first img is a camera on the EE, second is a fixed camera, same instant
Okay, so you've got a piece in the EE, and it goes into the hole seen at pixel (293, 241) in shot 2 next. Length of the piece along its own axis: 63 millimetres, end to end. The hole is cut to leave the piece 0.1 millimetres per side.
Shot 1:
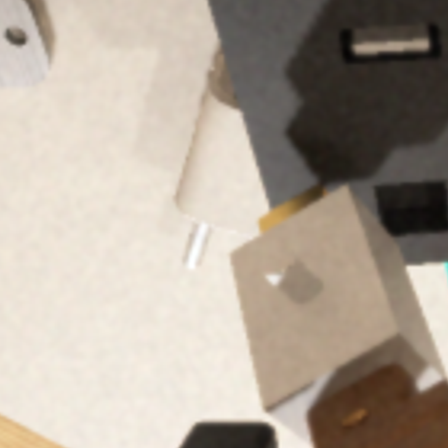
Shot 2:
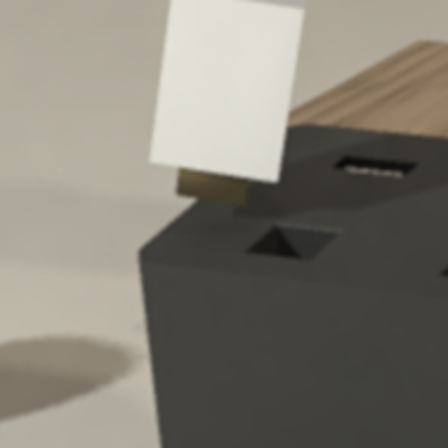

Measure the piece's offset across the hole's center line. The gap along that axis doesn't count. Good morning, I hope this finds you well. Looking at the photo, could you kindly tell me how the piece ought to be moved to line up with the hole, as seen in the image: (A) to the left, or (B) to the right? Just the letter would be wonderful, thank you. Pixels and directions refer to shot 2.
B
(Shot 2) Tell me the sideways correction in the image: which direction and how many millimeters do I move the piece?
Right, 11.0 mm
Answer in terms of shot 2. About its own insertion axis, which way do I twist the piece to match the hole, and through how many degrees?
Clockwise, through 22 degrees.
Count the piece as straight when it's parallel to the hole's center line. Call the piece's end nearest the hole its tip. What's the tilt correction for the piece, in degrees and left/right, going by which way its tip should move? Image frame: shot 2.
13° right
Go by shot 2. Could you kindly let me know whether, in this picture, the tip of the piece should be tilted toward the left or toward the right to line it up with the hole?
The tip should be tilted toward the right.
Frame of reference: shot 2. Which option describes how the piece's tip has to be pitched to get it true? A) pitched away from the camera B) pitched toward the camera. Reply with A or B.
B
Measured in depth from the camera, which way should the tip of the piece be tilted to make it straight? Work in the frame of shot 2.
Toward the camera
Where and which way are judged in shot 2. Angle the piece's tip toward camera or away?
toward
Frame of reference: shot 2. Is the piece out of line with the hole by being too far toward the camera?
No
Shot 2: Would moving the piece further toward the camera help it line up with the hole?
Yes
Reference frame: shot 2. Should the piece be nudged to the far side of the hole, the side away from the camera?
No
